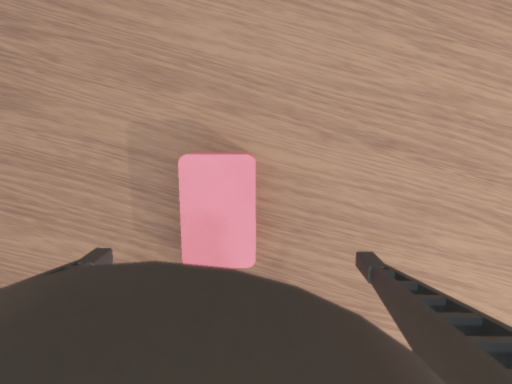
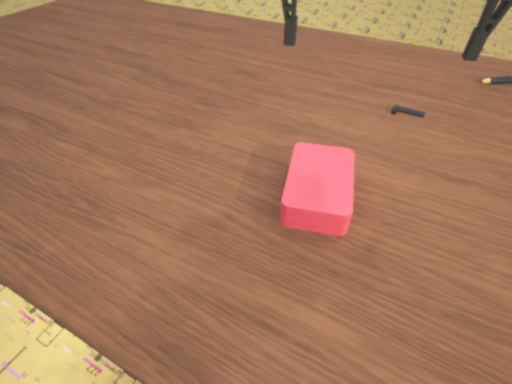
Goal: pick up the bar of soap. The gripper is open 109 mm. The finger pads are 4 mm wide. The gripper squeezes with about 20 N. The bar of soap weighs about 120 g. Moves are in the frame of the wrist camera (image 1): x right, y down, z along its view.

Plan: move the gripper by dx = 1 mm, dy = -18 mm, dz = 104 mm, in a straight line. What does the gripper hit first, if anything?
Nothing

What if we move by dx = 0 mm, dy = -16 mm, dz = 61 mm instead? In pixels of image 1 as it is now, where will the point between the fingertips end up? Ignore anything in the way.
[241, 212]

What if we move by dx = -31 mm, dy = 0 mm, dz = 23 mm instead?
[176, 248]

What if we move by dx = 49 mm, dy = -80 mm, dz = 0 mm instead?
[342, 79]

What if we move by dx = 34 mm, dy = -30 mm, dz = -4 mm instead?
[311, 190]
